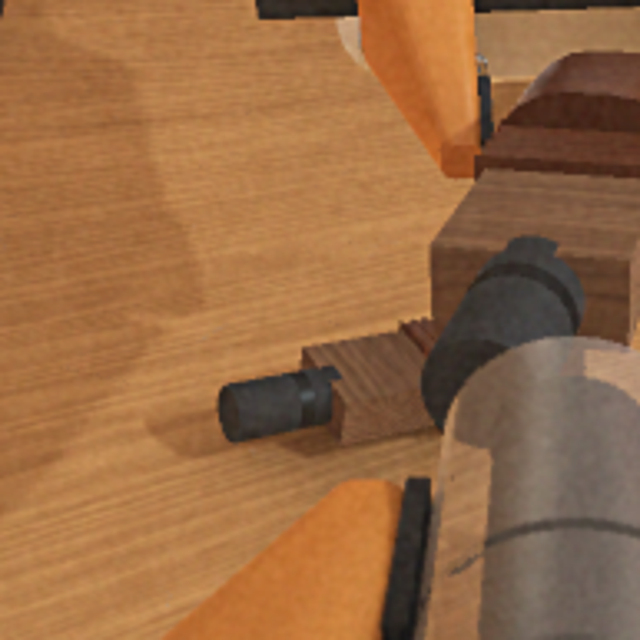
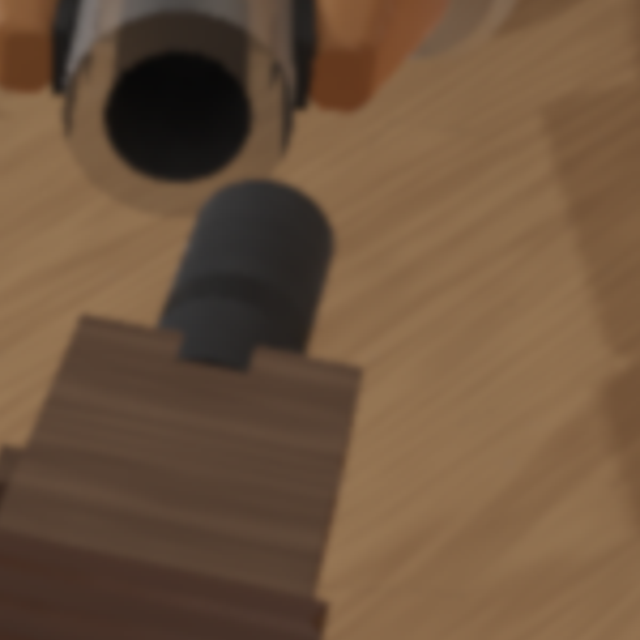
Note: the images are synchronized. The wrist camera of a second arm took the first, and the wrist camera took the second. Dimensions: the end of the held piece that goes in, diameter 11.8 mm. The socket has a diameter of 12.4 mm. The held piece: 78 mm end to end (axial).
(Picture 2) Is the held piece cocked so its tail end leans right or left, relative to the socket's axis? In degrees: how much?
11 degrees left
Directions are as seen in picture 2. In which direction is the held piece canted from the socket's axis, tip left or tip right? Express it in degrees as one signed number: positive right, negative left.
11
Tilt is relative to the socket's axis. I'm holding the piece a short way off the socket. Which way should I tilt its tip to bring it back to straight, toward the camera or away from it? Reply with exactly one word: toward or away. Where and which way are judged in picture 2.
away
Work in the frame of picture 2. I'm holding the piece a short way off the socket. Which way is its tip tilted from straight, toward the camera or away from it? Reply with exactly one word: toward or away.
toward
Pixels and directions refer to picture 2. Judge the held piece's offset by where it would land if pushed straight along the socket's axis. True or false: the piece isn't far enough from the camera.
False
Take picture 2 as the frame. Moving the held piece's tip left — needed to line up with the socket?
Yes
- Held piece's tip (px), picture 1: [481, 394]
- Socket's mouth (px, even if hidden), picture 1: [571, 444]
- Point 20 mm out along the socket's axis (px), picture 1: [570, 313]
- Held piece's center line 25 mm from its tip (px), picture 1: [539, 278]
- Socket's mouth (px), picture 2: [177, 118]
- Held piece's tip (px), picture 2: [265, 234]
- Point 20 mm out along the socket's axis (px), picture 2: [168, 246]
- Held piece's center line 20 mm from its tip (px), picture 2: [214, 394]
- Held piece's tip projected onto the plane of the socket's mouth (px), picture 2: [265, 159]
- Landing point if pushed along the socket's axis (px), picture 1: [472, 481]
